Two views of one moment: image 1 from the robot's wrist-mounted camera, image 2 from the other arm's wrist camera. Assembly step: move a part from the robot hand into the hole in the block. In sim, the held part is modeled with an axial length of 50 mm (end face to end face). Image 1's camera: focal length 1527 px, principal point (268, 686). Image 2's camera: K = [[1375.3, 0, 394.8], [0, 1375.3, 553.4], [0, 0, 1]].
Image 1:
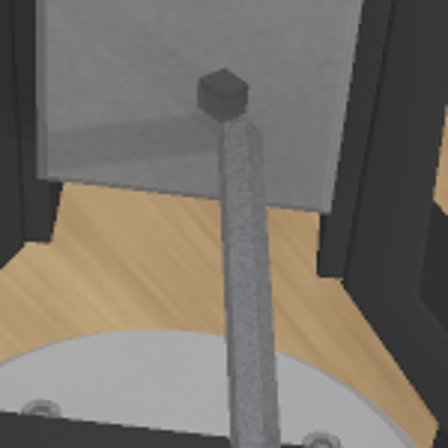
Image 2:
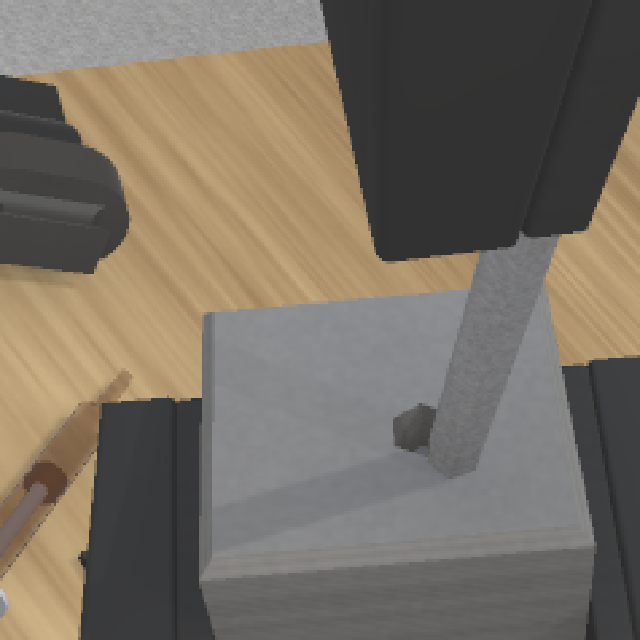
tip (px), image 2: (451, 454)
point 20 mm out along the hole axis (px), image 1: (201, 245)
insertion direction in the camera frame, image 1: [0.05, -0.75, 0.66]

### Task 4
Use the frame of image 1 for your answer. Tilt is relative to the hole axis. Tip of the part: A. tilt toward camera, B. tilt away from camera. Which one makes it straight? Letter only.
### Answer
B

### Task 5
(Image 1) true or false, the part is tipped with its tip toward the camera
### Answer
true
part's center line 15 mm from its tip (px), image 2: (491, 329)
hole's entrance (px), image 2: (423, 429)
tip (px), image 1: (239, 133)
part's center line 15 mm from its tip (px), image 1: (247, 291)
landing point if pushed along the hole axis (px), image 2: (452, 460)
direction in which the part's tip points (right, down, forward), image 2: [-0.09, 0.35, 0.93]
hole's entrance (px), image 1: (222, 95)

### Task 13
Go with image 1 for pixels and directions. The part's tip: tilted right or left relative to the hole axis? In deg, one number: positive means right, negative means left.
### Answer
-8

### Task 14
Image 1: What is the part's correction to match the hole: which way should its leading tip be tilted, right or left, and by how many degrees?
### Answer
Right, 8 degrees

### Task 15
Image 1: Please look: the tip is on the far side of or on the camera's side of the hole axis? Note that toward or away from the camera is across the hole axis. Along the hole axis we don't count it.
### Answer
far side

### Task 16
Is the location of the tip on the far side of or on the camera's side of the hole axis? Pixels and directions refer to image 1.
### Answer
far side
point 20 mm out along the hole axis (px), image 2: (409, 167)
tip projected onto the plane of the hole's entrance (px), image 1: (239, 130)

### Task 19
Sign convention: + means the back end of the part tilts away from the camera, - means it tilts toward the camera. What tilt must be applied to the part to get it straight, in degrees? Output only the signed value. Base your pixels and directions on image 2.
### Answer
+15
